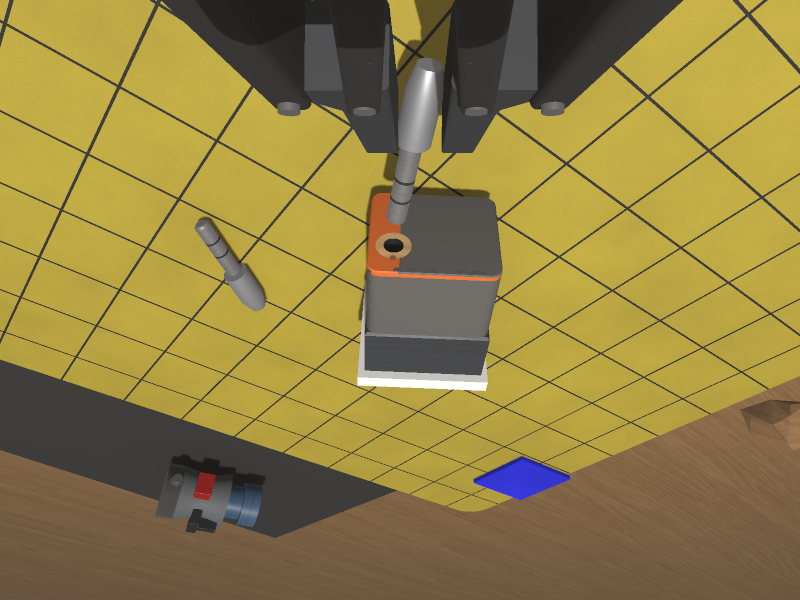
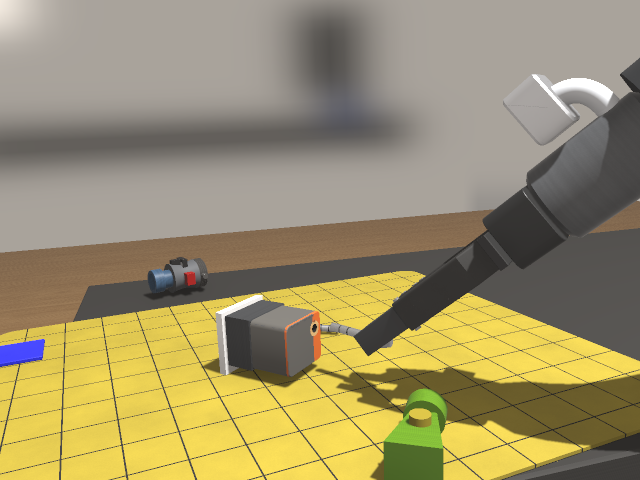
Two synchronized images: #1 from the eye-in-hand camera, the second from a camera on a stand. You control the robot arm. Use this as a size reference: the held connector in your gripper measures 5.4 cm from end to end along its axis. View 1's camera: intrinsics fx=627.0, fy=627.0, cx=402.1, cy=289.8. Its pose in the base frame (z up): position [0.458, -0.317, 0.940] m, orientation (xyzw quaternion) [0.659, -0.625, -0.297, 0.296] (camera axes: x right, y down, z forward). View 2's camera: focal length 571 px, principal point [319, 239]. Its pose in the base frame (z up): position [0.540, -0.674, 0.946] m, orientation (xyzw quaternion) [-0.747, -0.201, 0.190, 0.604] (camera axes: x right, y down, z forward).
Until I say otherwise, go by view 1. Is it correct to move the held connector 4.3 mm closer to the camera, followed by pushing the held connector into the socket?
Not yet. That move goes the wrong way. Swing the held connector's rear end 7.5° left, pivoting on its tip. Shift the held connector 4.3 mm farther from the camera. Then guide it straight in.
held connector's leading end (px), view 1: [395, 219]
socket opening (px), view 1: [393, 245]
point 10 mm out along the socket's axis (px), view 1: [394, 224]
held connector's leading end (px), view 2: [331, 326]
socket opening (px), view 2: [314, 328]
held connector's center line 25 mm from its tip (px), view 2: [357, 333]
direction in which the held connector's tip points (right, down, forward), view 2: [-0.77, -0.13, 0.62]
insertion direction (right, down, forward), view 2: [-0.85, -0.07, 0.53]
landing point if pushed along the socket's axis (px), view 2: [314, 323]
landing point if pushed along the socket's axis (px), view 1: [393, 254]
